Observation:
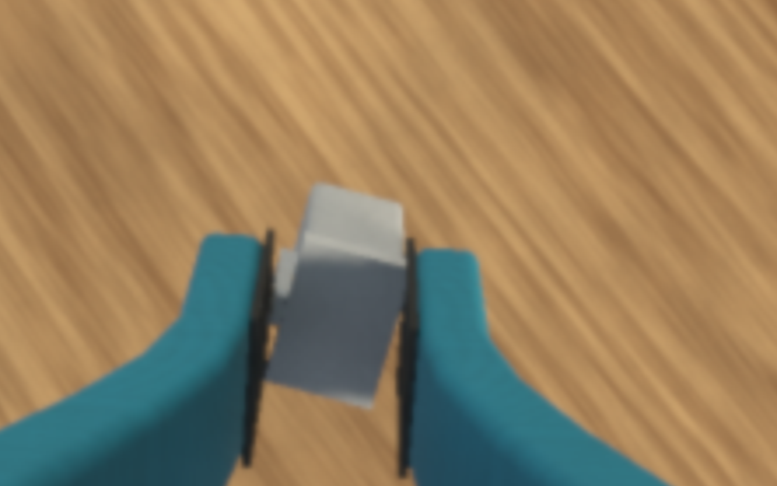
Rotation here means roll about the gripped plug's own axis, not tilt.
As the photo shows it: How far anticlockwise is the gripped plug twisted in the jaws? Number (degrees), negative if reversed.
-12

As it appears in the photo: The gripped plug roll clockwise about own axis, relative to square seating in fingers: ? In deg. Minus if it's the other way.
12

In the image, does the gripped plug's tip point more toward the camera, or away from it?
Away

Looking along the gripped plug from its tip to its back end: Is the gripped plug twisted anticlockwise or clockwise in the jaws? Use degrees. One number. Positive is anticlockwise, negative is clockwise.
12

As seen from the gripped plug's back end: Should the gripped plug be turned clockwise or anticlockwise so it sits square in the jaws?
Anticlockwise
